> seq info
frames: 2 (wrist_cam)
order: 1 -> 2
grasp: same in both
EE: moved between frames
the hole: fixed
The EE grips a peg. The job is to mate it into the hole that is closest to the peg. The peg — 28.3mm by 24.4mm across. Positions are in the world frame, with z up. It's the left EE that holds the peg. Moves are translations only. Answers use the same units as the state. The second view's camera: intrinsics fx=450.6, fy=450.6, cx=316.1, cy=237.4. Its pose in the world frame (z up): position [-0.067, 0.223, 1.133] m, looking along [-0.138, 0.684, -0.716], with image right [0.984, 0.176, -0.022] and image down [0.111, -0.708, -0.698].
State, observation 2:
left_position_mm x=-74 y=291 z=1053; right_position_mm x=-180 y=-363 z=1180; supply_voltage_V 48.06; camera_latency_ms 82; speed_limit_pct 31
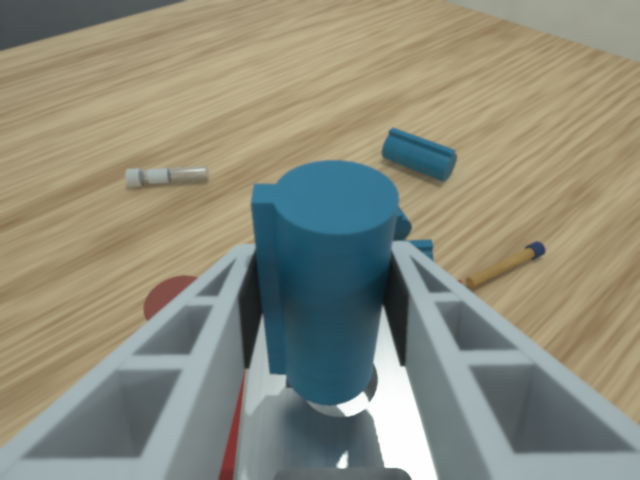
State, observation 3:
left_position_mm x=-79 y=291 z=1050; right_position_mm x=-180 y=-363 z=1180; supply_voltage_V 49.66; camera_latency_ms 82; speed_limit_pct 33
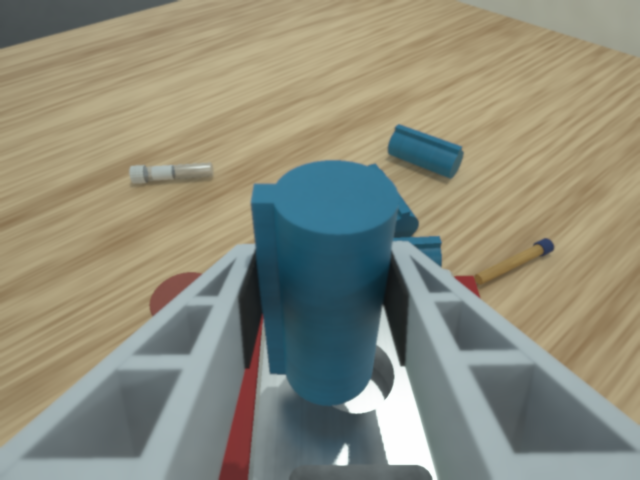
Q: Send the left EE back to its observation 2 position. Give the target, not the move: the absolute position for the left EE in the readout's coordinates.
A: x=-74 y=291 z=1053
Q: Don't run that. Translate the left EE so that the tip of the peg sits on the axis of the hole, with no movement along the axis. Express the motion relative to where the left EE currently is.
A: x=7 y=5 z=0
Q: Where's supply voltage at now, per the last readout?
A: 49.66 V
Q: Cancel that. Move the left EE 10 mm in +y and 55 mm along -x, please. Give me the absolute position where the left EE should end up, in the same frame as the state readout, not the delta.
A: x=-134 y=301 z=1050
